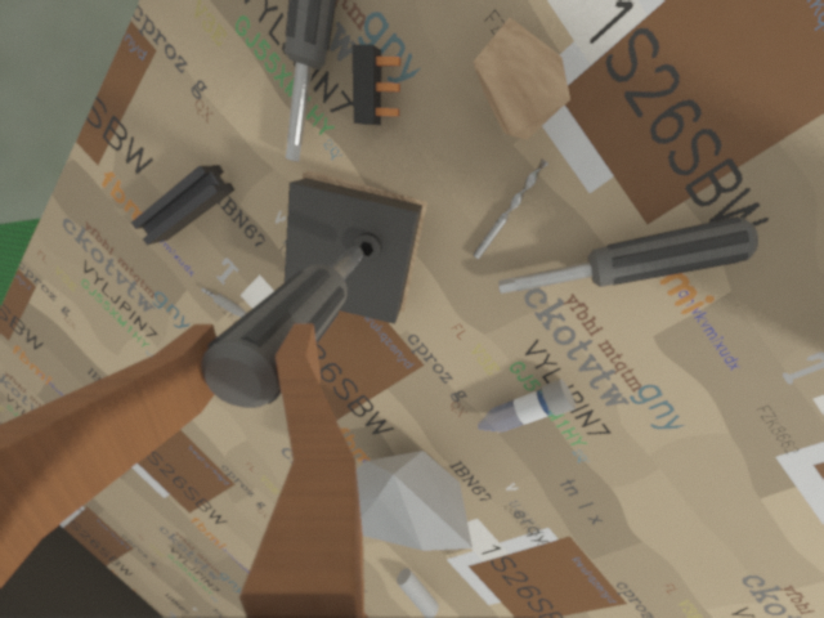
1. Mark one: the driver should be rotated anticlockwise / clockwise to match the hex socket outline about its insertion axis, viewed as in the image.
clockwise
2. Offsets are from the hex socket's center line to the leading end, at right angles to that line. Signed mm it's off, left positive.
3.9 mm
